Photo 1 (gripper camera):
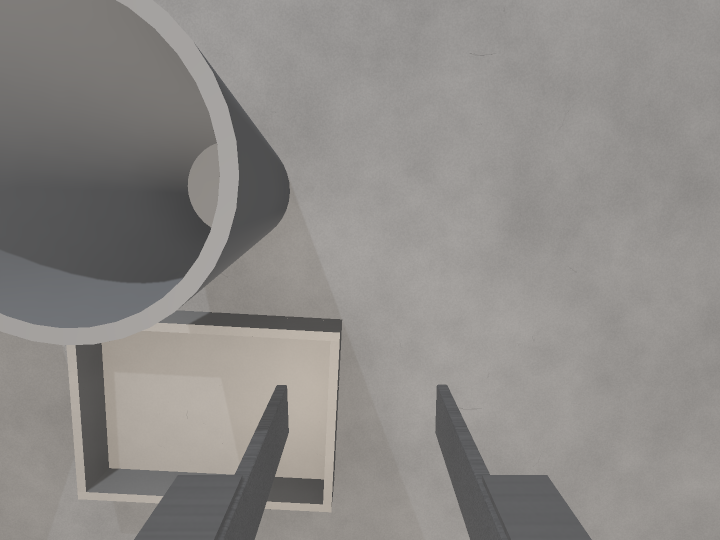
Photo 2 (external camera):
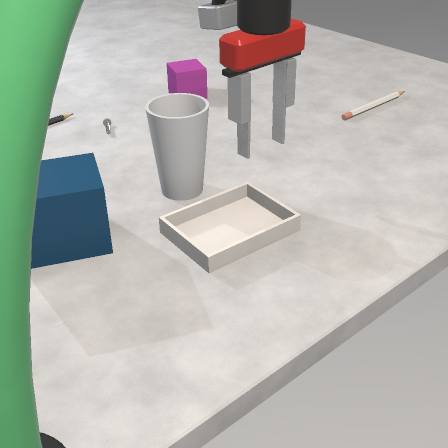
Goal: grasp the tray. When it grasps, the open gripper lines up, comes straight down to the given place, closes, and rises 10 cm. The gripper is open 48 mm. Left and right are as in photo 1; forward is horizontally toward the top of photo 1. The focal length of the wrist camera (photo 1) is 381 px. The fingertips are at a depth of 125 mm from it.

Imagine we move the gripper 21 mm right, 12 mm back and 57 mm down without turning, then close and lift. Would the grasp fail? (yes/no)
yes
